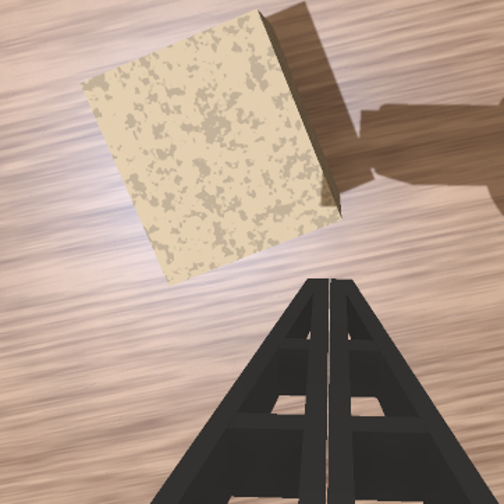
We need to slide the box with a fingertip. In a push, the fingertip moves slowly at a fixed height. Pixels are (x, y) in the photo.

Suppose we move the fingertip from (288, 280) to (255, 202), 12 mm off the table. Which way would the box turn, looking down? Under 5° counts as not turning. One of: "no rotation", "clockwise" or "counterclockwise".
no rotation
